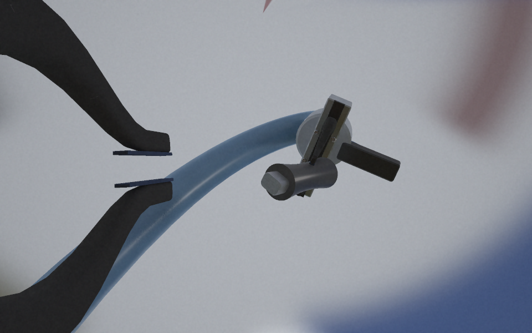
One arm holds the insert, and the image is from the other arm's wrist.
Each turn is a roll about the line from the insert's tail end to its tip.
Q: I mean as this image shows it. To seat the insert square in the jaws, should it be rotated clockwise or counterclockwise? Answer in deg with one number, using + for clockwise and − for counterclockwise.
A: -6
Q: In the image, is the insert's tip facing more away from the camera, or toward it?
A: toward
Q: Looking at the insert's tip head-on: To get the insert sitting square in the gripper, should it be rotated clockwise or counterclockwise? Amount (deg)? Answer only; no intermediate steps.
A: counterclockwise, 6 degrees
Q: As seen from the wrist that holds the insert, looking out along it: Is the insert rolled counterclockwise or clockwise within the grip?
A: counterclockwise
